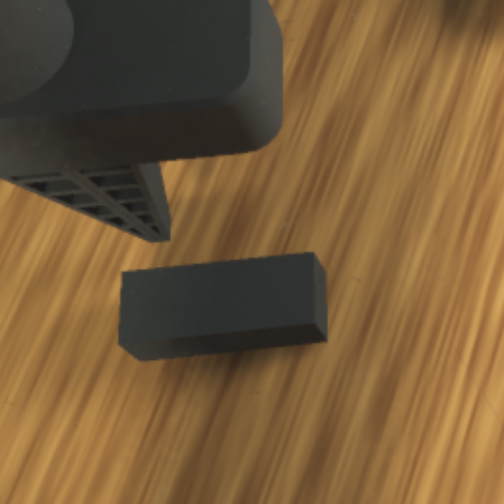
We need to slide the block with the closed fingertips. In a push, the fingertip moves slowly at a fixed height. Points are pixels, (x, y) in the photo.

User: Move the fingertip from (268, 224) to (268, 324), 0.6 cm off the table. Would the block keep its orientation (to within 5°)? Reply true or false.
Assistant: false
